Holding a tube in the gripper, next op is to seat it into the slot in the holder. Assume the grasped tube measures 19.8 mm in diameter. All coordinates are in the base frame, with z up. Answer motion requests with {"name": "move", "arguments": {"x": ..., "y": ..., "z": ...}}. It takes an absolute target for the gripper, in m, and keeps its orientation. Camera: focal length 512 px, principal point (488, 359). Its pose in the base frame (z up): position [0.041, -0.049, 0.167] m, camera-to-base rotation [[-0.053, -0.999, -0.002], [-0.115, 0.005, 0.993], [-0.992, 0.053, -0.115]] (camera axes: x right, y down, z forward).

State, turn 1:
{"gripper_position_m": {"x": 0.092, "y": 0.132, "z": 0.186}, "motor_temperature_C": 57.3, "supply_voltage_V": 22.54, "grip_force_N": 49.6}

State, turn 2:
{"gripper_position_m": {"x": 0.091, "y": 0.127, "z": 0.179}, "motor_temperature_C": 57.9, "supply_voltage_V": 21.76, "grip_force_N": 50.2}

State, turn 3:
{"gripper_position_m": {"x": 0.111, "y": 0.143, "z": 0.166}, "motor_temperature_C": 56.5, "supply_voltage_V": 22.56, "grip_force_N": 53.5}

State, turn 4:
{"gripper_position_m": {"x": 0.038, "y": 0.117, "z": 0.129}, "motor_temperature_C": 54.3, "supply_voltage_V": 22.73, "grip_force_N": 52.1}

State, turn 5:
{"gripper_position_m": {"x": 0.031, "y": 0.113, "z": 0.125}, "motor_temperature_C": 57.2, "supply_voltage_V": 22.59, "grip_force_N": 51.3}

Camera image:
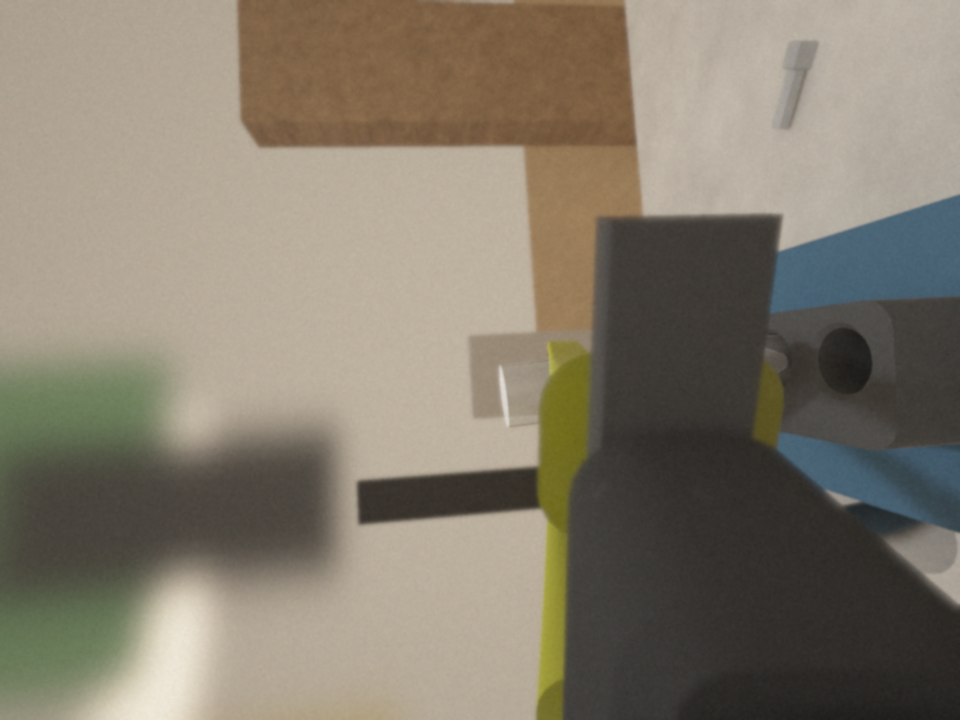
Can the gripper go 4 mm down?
{"name": "move", "arguments": {"x": 0.031, "y": 0.113, "z": 0.121}}

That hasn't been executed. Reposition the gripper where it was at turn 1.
{"name": "move", "arguments": {"x": 0.092, "y": 0.132, "z": 0.186}}
